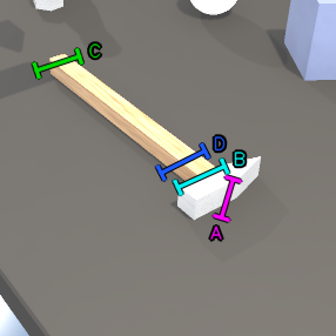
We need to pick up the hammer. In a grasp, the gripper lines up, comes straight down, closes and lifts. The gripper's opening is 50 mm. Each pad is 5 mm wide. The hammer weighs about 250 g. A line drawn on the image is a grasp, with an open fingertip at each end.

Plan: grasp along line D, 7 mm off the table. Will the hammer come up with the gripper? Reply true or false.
true
